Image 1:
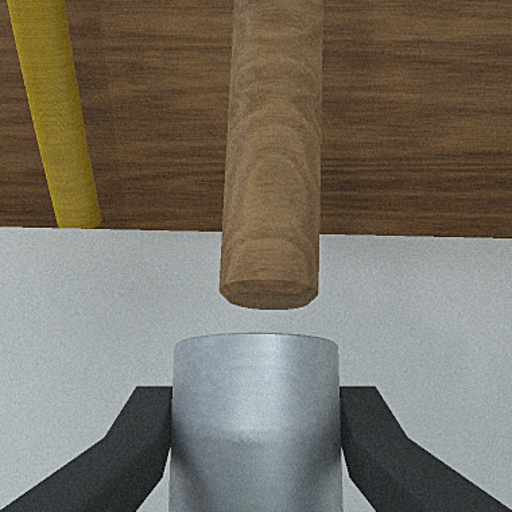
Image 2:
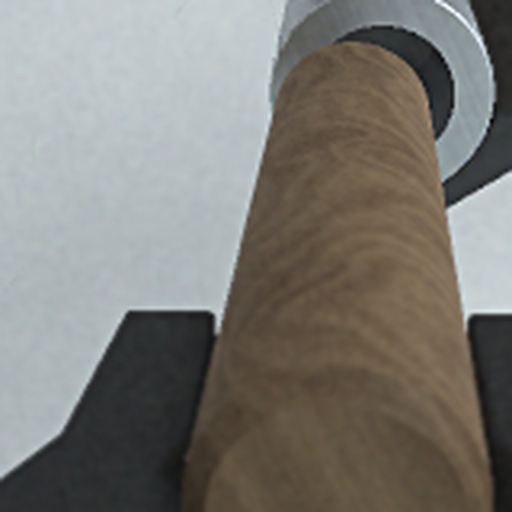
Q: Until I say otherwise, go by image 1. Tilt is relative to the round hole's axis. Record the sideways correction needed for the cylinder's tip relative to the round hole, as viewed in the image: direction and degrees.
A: Right, 2°

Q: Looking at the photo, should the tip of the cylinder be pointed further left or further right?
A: It should be pointed further right.

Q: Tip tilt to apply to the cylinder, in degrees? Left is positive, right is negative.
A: -2°

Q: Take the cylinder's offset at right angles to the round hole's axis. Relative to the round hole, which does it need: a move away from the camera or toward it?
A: toward

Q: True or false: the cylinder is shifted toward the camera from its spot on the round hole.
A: False

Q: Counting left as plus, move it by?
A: 3 mm
